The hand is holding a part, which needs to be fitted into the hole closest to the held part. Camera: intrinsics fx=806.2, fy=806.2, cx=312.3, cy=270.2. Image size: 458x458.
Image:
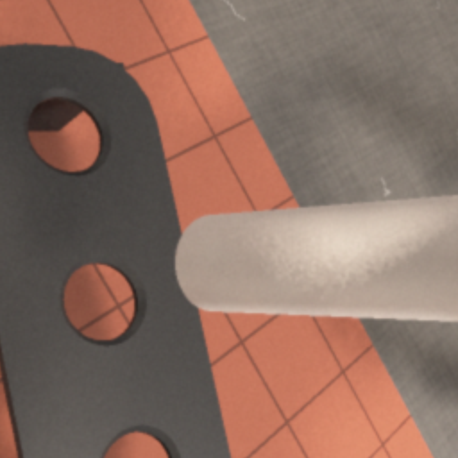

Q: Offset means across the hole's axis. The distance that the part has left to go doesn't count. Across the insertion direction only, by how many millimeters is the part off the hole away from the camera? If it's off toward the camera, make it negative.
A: -4.0 mm
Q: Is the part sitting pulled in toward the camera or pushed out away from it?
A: Pulled in toward the camera, 4.0 mm.
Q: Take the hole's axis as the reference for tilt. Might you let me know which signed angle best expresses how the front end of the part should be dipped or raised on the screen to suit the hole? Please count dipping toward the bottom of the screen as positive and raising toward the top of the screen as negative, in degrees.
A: +12.7°
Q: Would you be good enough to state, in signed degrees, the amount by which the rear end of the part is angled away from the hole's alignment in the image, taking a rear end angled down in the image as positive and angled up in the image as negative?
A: +12.7°
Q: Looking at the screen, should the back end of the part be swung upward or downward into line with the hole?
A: upward
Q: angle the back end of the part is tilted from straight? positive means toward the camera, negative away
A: -4.4°
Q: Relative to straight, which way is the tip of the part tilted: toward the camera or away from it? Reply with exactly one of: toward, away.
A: toward
